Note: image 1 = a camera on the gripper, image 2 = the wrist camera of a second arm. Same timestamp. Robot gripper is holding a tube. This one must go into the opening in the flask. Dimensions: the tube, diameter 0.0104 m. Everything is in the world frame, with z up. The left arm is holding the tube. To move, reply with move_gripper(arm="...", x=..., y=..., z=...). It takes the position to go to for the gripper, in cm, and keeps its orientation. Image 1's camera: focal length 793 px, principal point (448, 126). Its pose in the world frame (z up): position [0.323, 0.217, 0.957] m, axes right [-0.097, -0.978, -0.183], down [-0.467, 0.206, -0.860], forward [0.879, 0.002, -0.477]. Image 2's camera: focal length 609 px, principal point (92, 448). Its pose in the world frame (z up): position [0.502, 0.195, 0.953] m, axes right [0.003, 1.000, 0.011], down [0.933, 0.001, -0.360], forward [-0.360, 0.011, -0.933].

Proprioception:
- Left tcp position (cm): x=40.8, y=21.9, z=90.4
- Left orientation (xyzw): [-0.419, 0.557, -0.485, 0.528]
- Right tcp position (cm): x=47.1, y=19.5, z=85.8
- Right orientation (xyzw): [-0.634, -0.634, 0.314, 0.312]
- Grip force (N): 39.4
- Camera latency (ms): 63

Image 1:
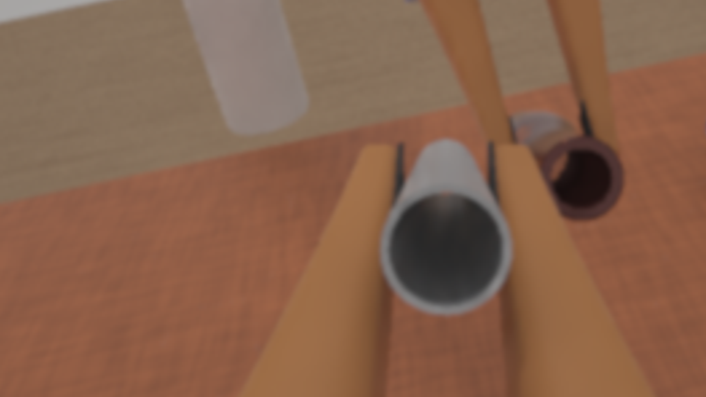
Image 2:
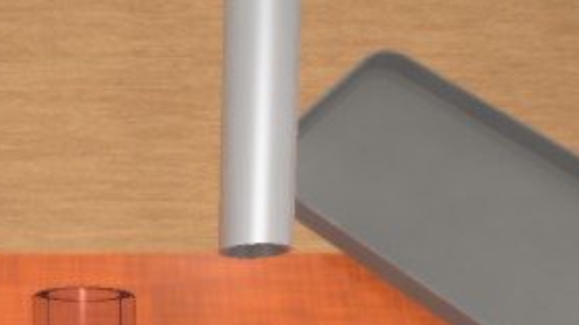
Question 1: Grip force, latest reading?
39.4 N
